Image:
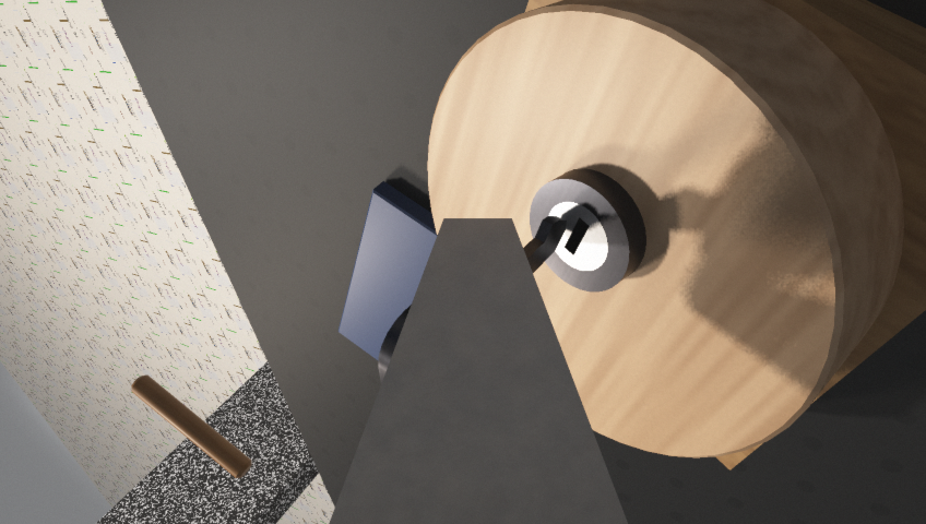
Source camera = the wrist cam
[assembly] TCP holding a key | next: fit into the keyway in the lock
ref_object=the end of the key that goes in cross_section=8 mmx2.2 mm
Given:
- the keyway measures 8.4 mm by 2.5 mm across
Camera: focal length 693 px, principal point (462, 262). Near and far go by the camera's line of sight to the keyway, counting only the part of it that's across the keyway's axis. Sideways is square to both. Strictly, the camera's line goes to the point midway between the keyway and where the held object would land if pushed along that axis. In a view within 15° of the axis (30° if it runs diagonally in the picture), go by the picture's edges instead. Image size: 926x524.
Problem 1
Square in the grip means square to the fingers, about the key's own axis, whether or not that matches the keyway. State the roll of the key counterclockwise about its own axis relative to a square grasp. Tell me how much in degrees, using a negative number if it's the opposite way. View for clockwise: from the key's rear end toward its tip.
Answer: 0
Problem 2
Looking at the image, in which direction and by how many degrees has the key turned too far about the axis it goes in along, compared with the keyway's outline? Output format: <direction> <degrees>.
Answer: counterclockwise 14
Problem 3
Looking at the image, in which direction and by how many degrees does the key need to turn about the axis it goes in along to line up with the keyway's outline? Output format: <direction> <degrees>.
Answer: clockwise 14
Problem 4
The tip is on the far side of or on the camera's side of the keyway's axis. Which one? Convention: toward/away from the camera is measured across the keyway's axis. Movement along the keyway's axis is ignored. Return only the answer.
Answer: far side
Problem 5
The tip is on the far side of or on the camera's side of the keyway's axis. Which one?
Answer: far side
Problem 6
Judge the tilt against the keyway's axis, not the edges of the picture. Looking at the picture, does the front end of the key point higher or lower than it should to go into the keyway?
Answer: higher
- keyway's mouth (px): (576, 236)
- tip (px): (561, 223)
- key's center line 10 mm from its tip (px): (531, 252)
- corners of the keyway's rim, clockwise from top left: (579, 217), (589, 225), (573, 255), (564, 247)
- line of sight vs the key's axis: 48 degrees
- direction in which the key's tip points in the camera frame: [0.61, -0.56, 0.56]
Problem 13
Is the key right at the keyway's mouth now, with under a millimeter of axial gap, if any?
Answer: yes
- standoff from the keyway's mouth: 0.4 mm
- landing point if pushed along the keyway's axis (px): (562, 222)
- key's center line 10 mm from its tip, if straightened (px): (526, 244)
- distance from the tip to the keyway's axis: 3.9 mm
